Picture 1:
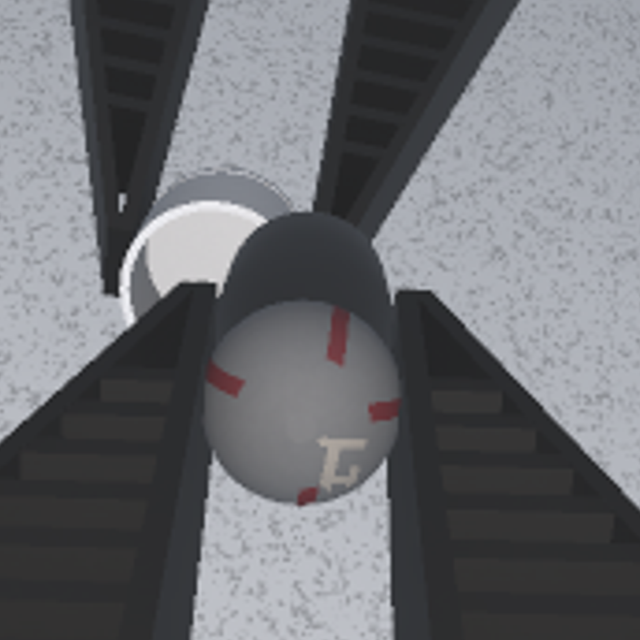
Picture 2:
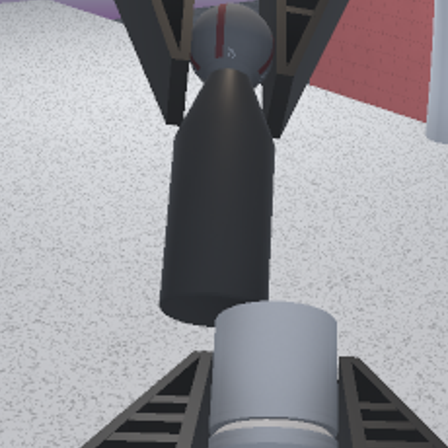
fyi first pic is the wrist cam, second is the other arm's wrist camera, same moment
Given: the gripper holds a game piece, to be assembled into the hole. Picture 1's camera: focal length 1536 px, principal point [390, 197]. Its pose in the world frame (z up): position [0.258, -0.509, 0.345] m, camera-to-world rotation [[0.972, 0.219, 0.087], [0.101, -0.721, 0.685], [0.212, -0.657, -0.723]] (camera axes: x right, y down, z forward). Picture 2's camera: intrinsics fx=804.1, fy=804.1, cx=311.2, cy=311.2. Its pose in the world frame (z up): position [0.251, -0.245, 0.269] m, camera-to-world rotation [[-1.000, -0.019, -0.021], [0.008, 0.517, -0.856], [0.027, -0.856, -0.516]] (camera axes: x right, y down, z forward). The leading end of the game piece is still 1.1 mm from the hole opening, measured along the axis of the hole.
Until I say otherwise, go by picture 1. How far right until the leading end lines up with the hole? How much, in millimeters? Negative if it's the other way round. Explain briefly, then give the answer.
Leading end at [306, 289], hole at [211, 290]
Gap along the axis ≈ 1.1 mm
Pushed straight in, it lands at [306, 287]
Its miss has a component of 95.6 px right
Scale that way ≈ 7.54 px/mm
Offset = 95.6 / 7.54 = 12.7 mm
So: -12.7
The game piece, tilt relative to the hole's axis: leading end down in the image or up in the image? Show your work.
Leading end at [306, 289]
50 mm back along its center line: [303, 376]
If it were straight, that would be at [302, 414]
The difference has a component of 38.0 px up in the image
At about 9.54 px/mm, that's 38.0 / 9.54 = 4.0 mm
Its rear end leans asin(4.0 / 50) = 5° that way, so its leading end points down in the image
So: Down
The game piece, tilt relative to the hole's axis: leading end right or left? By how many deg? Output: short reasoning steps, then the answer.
Leading end at [306, 289]
50 mm back along its center line: [303, 376]
If it were straight, that would be at [302, 414]
The difference has a component of 1.4 px right
At about 9.99 px/mm, that's 1.4 / 9.99 = 0.1 mm
Its rear end leans asin(0.1 / 50) = 0° that way
So: 0°
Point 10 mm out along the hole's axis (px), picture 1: [205, 310]
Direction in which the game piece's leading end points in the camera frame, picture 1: [-0.05, -0.11, 0.99]
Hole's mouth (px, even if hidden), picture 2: [276, 325]
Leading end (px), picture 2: [213, 312]
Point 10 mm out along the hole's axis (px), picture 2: [277, 279]
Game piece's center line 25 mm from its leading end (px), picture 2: [221, 196]
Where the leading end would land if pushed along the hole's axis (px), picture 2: [213, 317]
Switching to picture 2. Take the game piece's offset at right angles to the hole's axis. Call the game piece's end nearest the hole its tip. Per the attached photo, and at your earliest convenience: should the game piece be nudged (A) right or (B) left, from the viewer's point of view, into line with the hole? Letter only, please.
A
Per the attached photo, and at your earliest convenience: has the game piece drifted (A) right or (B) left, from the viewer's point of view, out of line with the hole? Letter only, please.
B
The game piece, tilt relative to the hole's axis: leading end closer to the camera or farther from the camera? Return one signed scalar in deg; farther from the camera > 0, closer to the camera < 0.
5
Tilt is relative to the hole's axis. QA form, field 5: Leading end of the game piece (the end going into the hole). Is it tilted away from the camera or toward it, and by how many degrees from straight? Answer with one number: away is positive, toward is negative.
5°
